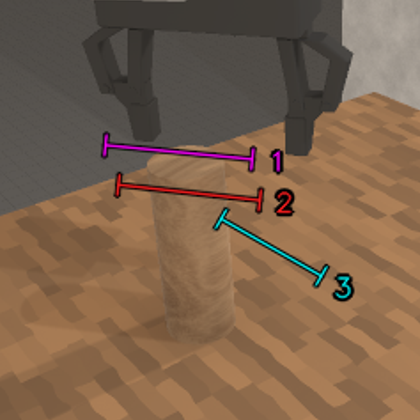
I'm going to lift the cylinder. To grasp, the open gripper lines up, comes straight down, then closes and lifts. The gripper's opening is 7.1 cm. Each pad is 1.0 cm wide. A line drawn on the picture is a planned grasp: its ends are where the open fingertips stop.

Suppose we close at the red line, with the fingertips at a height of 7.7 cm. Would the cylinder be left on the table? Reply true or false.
false
